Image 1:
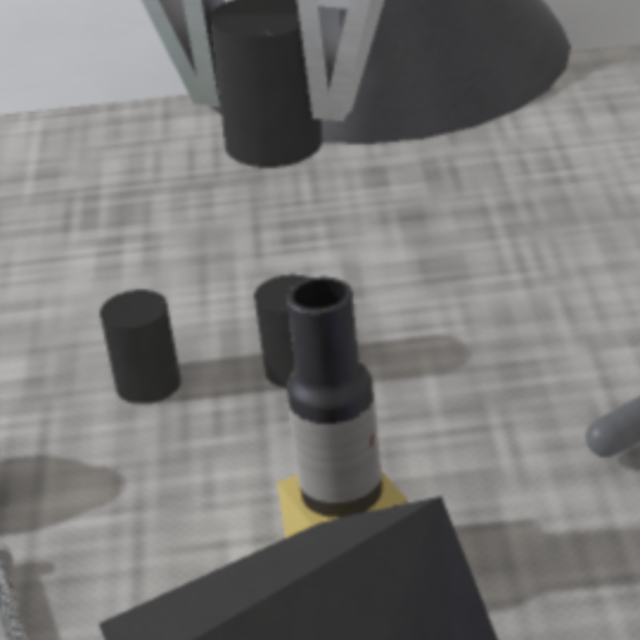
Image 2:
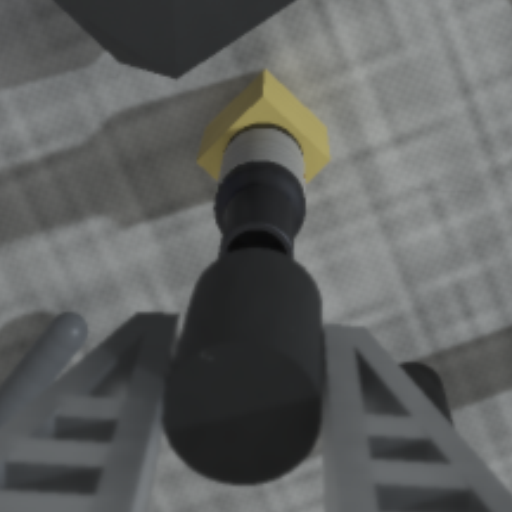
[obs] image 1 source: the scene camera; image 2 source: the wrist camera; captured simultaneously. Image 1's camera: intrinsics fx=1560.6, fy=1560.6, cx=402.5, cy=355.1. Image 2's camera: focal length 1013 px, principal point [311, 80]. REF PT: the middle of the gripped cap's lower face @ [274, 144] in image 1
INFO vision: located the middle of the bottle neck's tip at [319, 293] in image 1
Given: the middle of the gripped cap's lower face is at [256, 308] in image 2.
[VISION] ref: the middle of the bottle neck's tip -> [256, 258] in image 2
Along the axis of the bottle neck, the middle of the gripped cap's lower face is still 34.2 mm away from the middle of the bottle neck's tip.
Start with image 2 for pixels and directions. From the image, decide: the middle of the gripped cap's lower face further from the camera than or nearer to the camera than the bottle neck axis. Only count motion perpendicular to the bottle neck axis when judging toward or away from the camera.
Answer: Nearer

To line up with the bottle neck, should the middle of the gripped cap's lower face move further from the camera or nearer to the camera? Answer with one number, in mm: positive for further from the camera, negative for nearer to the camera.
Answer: 9.2

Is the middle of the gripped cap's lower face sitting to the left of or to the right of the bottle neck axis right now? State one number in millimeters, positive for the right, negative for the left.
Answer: 0.5

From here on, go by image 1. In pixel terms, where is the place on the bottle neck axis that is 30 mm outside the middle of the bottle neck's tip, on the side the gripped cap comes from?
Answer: [302, 141]

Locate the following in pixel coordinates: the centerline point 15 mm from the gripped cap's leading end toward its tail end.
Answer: [266, 57]

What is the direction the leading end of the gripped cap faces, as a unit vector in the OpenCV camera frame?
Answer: [0.03, 0.80, 0.60]

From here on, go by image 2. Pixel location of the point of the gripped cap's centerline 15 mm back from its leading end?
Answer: [247, 376]

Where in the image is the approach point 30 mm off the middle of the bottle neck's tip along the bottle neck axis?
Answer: [248, 360]

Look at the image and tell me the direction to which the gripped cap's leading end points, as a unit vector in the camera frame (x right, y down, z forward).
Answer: [0.01, -0.24, 0.97]

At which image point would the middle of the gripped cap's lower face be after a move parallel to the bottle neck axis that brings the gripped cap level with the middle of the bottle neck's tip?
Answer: [263, 202]

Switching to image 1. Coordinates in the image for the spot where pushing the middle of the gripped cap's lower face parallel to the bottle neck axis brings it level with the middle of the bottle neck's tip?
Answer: [296, 322]

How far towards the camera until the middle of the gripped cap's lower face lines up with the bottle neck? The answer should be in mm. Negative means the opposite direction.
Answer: -8.0

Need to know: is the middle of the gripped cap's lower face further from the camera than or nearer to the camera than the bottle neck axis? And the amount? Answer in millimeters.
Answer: 8.0 mm nearer
